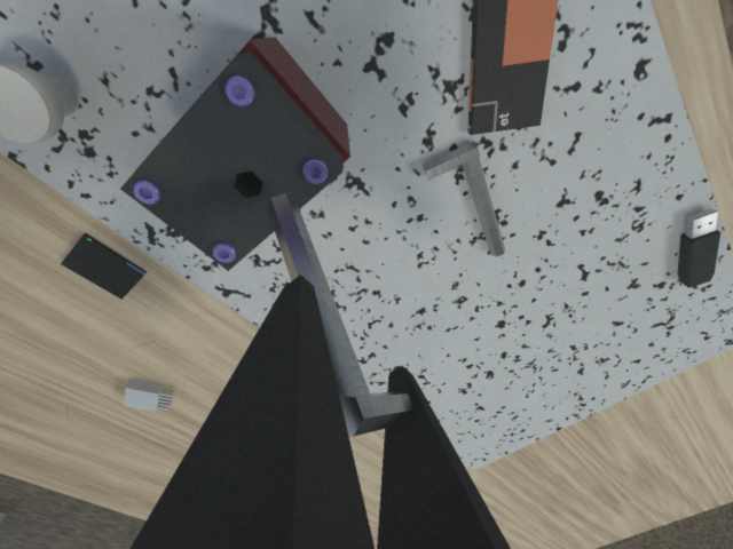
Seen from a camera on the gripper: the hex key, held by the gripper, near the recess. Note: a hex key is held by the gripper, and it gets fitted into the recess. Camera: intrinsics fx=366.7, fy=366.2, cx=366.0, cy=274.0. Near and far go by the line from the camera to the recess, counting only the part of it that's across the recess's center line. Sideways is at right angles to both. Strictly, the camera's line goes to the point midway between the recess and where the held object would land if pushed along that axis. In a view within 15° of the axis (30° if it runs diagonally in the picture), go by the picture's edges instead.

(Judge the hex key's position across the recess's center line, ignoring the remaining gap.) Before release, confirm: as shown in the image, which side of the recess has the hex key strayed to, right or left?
Right
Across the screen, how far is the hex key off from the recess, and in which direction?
9.8 mm to the right
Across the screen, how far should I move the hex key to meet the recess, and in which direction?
9.8 mm to the left
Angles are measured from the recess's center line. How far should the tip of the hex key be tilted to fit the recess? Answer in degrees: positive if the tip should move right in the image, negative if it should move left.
+29°
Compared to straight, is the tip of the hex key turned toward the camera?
Yes
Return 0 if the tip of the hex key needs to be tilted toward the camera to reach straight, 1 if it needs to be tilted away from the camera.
1
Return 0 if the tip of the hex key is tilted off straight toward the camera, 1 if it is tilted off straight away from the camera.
0
